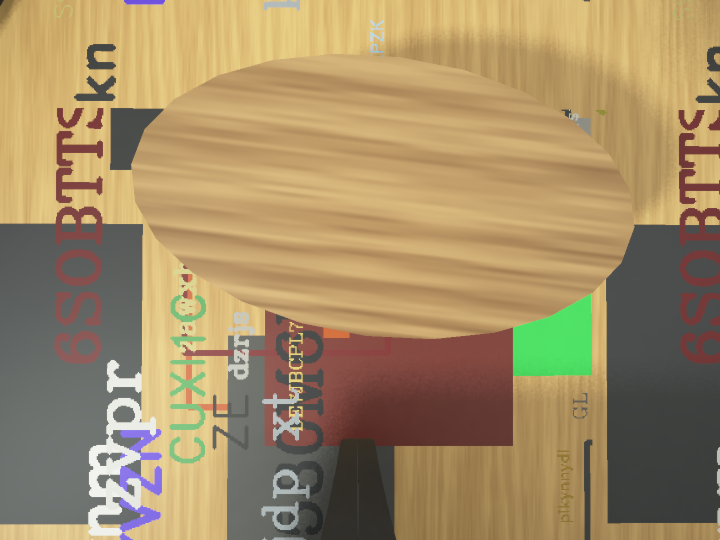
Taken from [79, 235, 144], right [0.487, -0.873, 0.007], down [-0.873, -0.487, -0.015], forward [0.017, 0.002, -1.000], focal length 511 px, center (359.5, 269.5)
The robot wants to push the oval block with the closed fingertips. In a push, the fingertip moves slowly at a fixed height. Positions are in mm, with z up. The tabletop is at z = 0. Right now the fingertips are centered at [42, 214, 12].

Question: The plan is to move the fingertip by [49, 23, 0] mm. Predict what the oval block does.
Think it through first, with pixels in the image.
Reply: The push goes from [357, 444] to [373, 235].
In the image, it goes mostly up.
The center of mass is at [378, 211]. Projected to the push's height, it's at [376, 216].
The push's line passes through the center of mass.
Pushing up, through the center of mass, slides it with almost no turn.
Answer: It slides along with almost no turn.

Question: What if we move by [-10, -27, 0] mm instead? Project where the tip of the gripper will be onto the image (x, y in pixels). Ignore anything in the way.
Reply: [428, 529]
